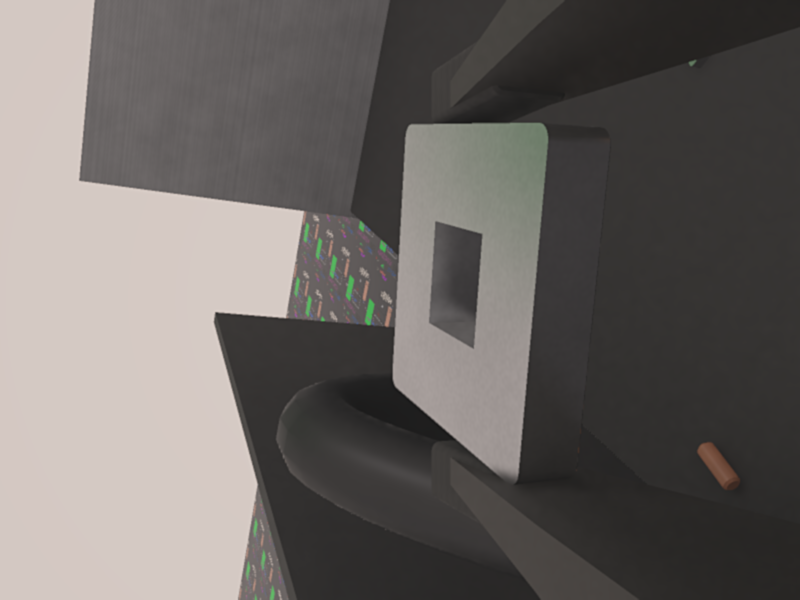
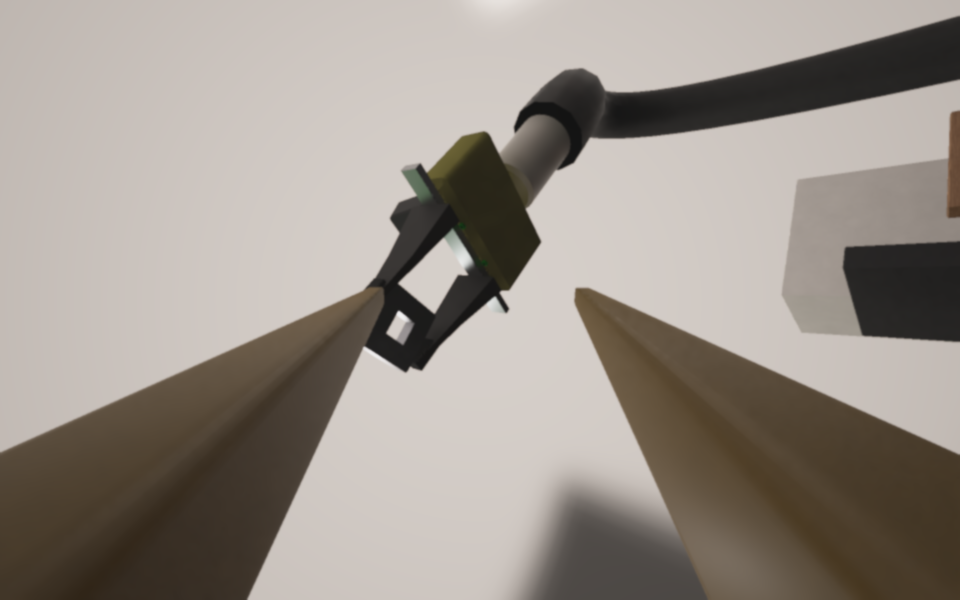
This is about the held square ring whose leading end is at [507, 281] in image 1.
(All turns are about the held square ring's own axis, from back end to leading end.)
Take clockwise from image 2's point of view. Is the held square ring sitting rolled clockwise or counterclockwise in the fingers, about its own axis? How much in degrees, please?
counterclockwise, 12°
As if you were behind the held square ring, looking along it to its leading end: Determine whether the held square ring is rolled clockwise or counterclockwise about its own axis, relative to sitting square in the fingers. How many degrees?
clockwise, 12°
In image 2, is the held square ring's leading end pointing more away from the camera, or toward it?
toward
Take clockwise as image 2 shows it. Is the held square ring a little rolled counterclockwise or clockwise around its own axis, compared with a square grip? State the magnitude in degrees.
counterclockwise, 12°
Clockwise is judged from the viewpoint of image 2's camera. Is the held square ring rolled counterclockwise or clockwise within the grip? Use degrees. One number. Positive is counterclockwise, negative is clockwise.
+12
